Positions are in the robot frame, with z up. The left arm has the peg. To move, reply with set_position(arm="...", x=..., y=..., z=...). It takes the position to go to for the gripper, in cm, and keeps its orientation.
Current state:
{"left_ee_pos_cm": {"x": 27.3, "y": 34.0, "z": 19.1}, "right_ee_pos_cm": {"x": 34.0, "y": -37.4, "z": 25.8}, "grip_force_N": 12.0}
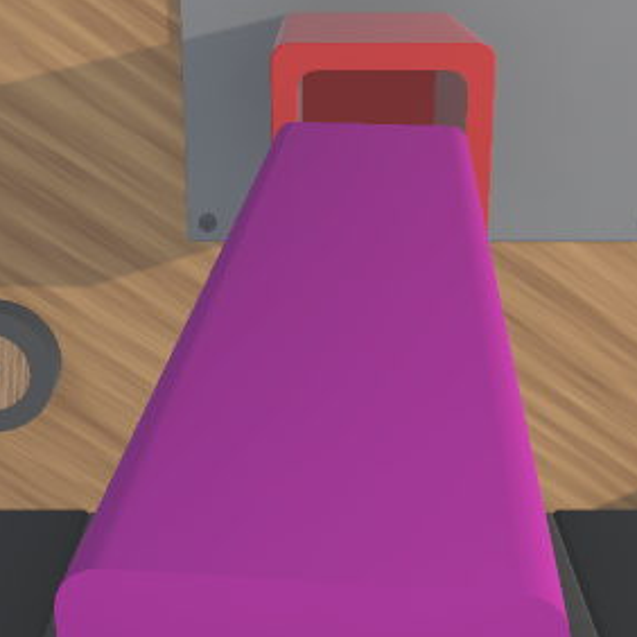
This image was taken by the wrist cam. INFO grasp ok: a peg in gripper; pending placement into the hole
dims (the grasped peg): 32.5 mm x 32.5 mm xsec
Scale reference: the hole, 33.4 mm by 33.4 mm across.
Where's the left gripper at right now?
{"x": 27.3, "y": 34.0, "z": 19.1}
